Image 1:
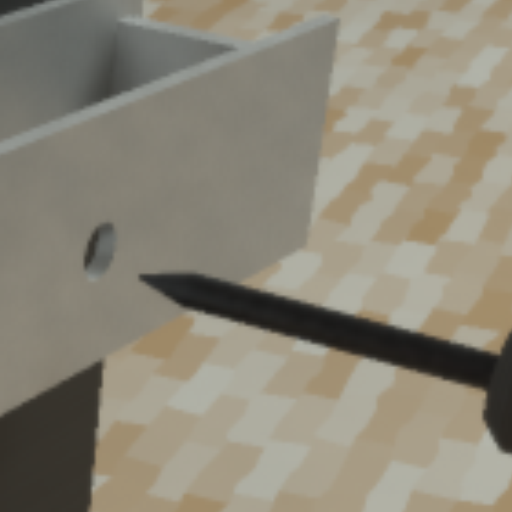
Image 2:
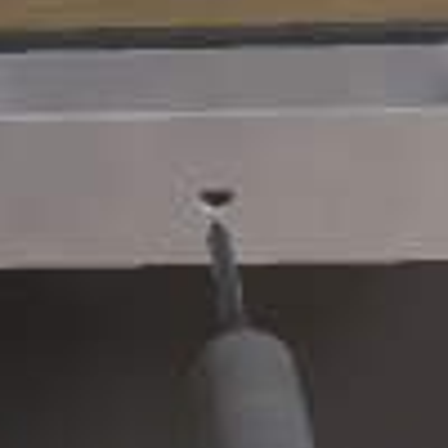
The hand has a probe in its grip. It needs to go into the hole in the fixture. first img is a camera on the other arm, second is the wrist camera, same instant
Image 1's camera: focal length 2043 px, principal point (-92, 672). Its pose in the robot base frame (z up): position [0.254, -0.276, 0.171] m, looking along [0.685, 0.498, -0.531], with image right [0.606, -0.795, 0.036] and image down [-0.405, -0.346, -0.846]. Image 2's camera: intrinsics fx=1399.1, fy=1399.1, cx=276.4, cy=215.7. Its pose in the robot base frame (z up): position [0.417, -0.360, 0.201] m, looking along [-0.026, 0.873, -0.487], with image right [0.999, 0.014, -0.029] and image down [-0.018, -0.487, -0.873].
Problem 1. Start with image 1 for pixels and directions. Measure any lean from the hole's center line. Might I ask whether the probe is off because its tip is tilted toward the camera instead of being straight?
Yes

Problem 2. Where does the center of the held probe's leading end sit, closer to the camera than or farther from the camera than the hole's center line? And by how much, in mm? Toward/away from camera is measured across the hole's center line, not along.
0.6 mm farther

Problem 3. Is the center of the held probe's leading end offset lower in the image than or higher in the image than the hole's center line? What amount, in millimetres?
1.2 mm lower

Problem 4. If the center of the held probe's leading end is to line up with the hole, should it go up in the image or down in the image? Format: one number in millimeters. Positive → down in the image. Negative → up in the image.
-1.2
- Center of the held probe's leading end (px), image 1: (139, 276)
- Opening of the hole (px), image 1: (100, 251)
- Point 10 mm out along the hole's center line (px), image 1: (198, 279)
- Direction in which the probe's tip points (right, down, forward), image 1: [-0.87, -0.32, 0.37]
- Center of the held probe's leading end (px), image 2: (214, 220)
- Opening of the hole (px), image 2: (215, 197)
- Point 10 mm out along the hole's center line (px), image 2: (211, 232)
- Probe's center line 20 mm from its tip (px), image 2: (230, 301)
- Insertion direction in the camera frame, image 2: [0.01, -0.49, 0.87]
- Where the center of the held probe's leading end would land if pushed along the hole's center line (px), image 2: (216, 205)
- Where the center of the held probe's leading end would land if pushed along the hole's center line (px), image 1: (99, 264)

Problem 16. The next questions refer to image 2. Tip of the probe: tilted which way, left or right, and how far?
8.9° to the left

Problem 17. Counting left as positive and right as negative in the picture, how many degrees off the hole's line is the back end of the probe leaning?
-8.9°
